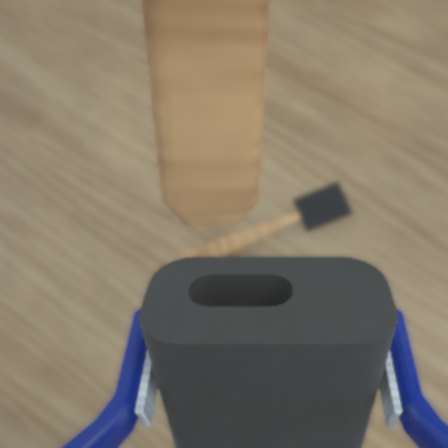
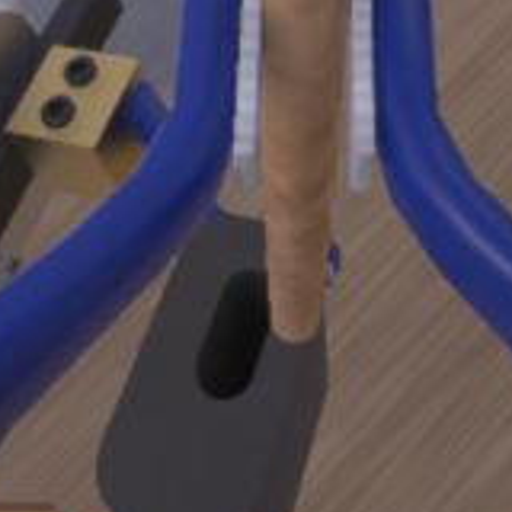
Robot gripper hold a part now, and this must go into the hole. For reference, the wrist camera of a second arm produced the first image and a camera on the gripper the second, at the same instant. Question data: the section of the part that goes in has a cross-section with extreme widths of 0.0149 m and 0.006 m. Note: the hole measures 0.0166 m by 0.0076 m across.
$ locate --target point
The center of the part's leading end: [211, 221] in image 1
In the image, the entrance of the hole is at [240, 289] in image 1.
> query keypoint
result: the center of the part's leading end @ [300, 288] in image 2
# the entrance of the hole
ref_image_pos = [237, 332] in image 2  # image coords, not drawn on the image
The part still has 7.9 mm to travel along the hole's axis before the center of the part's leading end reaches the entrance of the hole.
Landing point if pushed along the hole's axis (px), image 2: [302, 313]

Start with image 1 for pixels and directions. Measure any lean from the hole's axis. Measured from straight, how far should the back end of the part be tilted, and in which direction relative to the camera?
3°, toward the camera

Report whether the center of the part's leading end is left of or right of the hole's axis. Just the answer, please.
Left

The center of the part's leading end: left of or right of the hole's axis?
Left
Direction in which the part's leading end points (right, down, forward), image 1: [-0.06, 0.79, 0.60]
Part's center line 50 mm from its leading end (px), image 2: [304, 101]
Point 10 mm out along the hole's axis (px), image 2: [231, 300]

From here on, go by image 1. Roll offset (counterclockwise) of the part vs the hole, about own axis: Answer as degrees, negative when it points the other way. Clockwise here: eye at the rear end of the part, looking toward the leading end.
10

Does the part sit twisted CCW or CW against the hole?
It sits twisted 10° CCW.
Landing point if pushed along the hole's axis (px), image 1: [215, 261]

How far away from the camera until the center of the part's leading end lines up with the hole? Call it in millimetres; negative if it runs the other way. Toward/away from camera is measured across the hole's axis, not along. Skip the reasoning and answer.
-8

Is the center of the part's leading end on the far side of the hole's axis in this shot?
Yes
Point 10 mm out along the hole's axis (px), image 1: [237, 236]

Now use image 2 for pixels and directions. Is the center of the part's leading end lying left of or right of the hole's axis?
Right

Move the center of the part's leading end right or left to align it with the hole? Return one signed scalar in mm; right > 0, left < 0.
-9
